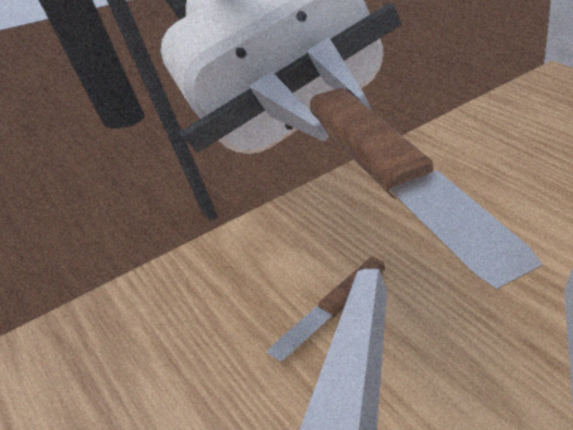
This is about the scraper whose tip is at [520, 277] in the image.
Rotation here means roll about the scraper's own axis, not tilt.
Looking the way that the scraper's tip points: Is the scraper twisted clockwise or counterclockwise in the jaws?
counterclockwise
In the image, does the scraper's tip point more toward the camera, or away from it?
toward
